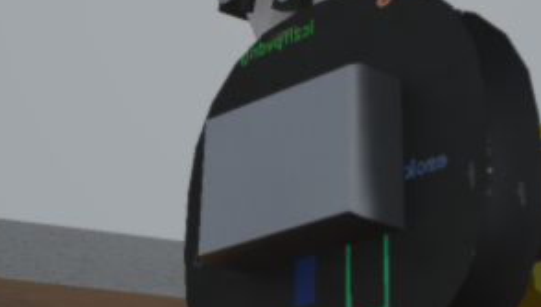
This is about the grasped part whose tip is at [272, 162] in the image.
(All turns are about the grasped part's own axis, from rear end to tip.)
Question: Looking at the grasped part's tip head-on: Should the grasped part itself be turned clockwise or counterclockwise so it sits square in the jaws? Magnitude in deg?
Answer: 18° clockwise

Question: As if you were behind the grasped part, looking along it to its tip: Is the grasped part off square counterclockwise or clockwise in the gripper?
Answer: Clockwise
